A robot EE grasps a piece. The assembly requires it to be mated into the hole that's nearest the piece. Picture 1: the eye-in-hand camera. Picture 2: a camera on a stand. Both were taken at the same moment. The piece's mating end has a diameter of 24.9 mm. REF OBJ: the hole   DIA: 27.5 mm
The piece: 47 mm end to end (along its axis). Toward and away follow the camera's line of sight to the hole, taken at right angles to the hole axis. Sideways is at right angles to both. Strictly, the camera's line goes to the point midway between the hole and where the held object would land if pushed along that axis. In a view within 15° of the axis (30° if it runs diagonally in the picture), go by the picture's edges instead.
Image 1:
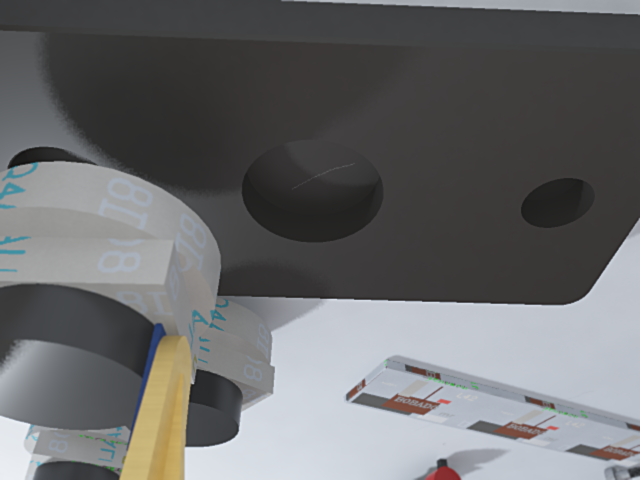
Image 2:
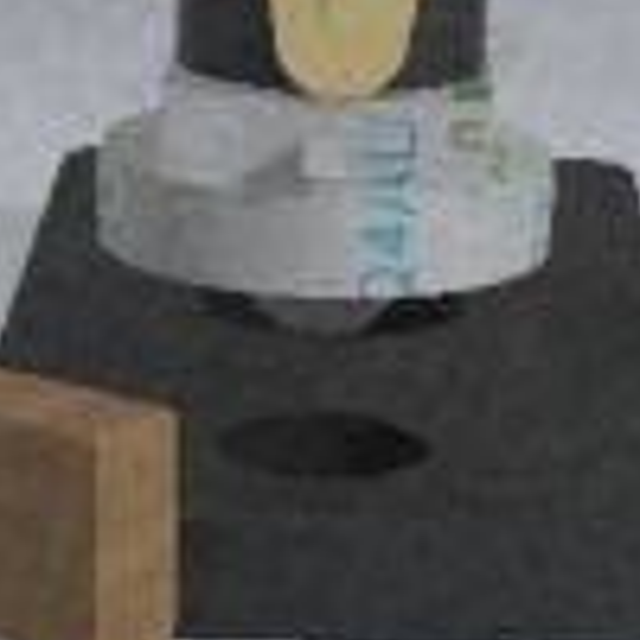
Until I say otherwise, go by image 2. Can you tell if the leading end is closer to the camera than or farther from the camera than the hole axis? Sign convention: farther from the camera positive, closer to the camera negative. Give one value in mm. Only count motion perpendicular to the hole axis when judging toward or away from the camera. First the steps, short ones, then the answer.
Image 2: leading end at (320, 323), hole at (322, 443)
Image 1: leading end at (111, 218), hole at (63, 187)
Let g be the gap along the axis, d the offset away from image 2's camera, and s the offset to the right in image 2
s ≈ -0.6 mm
In image 2 it looks 15.8 mm out along the axis: 0.95 g + 0.31 d = 15.8
In image 1 it looks 13.0 mm across the axis (right is positive): 0.84 d + 0.55 s = 13.0
Solving: g = 11.5 mm, d = 15.9 mm
So: 15.9
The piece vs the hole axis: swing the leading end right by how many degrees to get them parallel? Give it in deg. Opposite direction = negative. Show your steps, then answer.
Leading end at (320, 323)
20 mm back along its center line: (325, 174)
If it were straight, that would be at (324, 175)
The difference has a component of 1.2 px right
At about 7.78 px/mm, that's 1.2 / 7.78 = 0.2 mm
Its rear end leans asin(0.2 / 20) = 1° that way, so its leading end points left
So: 1
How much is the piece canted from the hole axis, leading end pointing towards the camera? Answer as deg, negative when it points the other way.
1
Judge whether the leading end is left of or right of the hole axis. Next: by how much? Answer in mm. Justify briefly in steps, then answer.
Leading end at (320, 323), hole at (322, 443)
Gap along the axis ≈ 11.4 mm
Pushed straight in, it lands at (318, 406)
Its miss has a component of 4.6 px left
Scale that way ≈ 7.76 px/mm
Offset = 4.6 / 7.76 = 0.6 mm
So: 0.6 mm left
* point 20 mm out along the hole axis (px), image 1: (38, 244)
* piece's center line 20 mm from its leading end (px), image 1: (90, 281)
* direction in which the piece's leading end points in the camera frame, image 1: [0.00, -0.76, 0.66]
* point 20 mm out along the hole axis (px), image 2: (326, 293)
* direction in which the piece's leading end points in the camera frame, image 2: [-0.03, 0.96, 0.29]
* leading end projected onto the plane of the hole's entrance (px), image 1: (122, 187)
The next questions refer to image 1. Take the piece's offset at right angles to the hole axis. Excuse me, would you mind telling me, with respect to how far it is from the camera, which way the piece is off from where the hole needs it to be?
Too near the camera
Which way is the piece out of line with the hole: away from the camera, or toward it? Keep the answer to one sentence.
It is out of line toward the camera.
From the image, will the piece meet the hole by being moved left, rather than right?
Yes
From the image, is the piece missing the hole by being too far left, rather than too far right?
No
